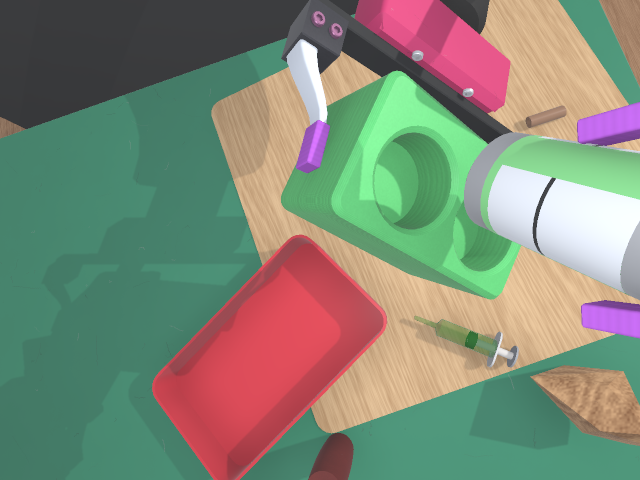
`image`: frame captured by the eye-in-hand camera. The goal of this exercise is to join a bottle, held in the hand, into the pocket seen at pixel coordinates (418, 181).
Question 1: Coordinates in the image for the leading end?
(497, 180)

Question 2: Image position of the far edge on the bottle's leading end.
(526, 179)

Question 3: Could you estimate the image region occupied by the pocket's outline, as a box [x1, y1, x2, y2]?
[377, 132, 454, 229]

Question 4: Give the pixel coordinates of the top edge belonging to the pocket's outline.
(418, 131)

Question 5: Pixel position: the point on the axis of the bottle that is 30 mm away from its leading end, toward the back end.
(591, 209)

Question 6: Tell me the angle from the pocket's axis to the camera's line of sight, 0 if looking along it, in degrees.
39°

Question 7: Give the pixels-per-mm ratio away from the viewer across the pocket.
2.3

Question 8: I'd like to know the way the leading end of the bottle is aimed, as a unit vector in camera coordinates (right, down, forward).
[-0.38, -0.38, 0.84]

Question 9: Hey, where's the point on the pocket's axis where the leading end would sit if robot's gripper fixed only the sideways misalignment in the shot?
(460, 179)

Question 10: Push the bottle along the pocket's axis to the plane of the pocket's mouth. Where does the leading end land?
(452, 182)

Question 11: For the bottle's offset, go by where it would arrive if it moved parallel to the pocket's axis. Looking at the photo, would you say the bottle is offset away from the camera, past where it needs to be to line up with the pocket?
Yes

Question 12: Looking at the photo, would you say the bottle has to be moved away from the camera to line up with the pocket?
No

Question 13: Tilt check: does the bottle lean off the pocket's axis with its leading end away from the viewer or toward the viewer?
away

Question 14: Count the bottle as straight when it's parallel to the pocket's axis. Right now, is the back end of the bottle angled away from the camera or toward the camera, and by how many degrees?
Toward the camera, 2 degrees
